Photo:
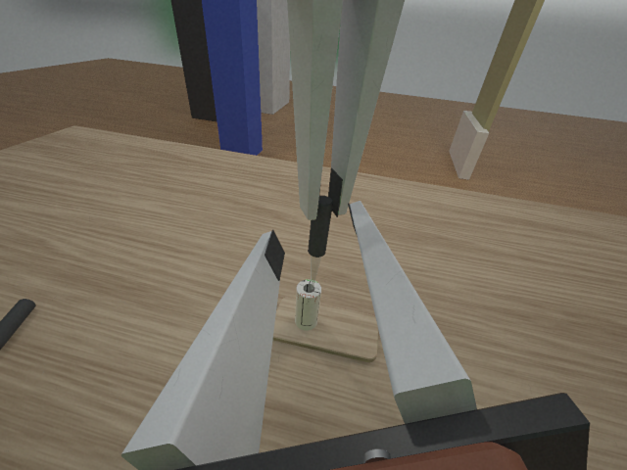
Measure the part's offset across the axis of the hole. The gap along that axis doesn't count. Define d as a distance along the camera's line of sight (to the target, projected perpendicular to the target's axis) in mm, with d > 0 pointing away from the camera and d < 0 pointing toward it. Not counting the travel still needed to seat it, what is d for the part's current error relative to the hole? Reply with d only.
-3.8
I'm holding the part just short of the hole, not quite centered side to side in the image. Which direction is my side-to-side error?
Rightward.
